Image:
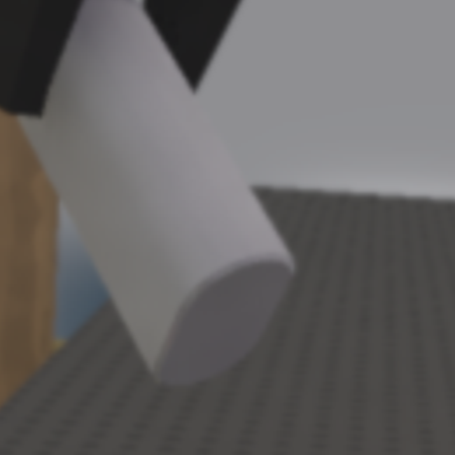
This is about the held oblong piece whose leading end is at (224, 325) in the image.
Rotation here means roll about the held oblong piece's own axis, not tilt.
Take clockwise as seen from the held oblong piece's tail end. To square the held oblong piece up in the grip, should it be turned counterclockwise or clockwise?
counterclockwise
